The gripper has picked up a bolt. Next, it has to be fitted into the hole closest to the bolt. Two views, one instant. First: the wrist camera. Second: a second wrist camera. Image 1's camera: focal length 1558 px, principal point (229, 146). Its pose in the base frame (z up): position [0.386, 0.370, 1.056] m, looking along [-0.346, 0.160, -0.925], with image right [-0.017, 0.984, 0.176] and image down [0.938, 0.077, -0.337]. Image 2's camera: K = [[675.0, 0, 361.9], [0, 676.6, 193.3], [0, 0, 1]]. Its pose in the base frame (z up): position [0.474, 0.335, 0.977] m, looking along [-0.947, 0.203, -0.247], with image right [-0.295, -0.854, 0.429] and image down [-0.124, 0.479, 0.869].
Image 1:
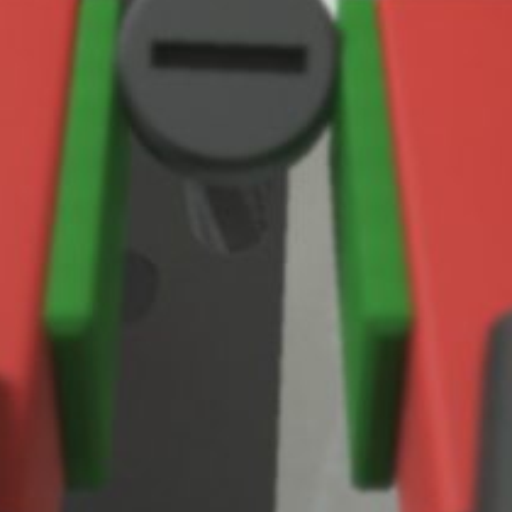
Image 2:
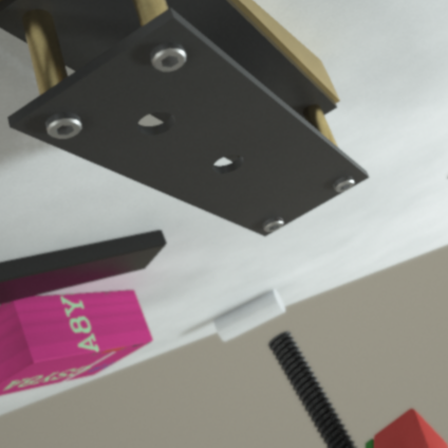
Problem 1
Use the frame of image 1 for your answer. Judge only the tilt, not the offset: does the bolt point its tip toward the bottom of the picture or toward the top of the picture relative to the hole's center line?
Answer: down
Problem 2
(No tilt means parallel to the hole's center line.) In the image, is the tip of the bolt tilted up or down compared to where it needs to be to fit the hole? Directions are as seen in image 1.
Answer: down
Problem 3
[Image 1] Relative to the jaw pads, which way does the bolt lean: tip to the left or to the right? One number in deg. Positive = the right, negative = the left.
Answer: 0.0
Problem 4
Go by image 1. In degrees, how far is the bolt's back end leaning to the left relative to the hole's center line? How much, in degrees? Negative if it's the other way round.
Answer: 9.8
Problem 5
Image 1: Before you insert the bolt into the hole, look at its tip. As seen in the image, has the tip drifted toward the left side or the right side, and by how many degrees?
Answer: The right side, 9.8 degrees
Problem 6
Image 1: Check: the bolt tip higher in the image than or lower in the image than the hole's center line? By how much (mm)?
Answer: 1.1 mm higher
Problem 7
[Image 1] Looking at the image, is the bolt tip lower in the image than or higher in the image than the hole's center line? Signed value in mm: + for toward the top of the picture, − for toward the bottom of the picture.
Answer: 1.1
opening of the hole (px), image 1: (122, 287)
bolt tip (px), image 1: (229, 218)
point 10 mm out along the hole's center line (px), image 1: (135, 276)
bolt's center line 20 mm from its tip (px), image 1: (229, 145)
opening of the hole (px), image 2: (228, 164)
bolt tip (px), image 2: (278, 338)
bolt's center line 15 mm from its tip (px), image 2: (319, 408)
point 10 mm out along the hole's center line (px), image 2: (242, 205)
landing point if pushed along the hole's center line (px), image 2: (220, 172)
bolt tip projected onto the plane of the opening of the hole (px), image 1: (155, 275)
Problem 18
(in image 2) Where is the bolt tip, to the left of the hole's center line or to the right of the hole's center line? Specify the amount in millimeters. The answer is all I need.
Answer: 2.0 mm left
